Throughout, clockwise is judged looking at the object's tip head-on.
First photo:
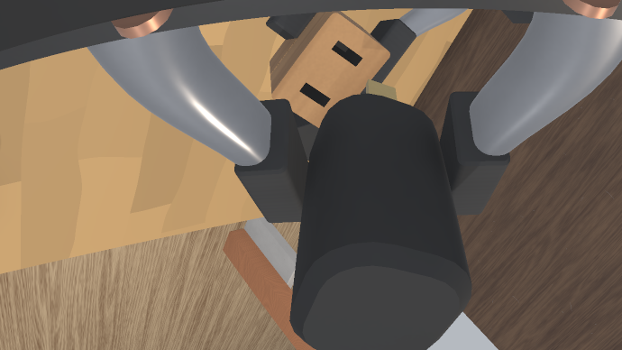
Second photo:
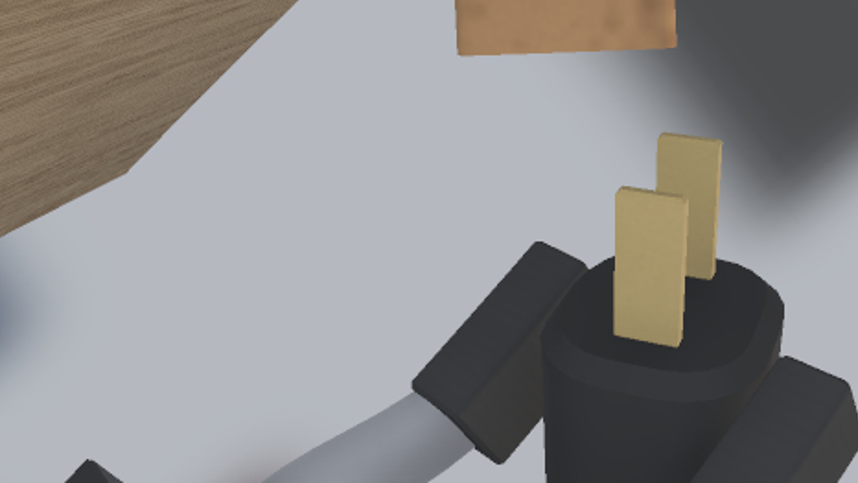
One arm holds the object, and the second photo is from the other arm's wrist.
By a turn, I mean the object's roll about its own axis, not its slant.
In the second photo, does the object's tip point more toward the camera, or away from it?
Toward
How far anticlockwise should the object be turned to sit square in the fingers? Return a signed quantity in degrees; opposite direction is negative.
-23
